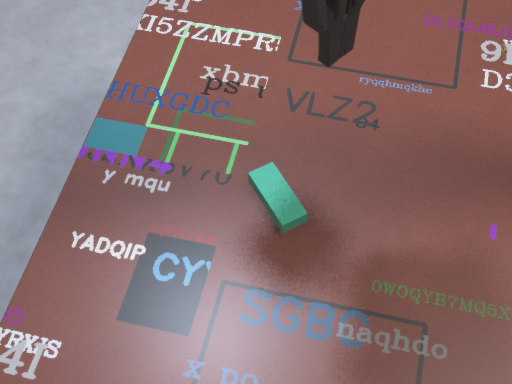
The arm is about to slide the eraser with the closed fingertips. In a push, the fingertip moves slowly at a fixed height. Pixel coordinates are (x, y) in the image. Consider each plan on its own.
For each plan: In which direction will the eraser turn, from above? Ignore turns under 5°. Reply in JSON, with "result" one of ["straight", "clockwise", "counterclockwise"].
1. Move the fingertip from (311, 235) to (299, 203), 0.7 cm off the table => {"result": "counterclockwise"}
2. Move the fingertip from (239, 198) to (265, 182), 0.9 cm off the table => {"result": "clockwise"}
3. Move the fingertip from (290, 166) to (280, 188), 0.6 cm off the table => {"result": "counterclockwise"}
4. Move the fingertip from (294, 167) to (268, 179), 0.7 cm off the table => {"result": "counterclockwise"}
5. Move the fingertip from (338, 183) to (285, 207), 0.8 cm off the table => {"result": "clockwise"}
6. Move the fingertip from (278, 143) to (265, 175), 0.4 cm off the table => {"result": "counterclockwise"}
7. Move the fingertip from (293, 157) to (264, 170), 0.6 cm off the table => {"result": "counterclockwise"}
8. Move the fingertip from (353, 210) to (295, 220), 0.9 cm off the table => {"result": "clockwise"}
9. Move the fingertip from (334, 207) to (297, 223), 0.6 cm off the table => {"result": "clockwise"}
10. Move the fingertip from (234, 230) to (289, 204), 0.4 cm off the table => {"result": "counterclockwise"}
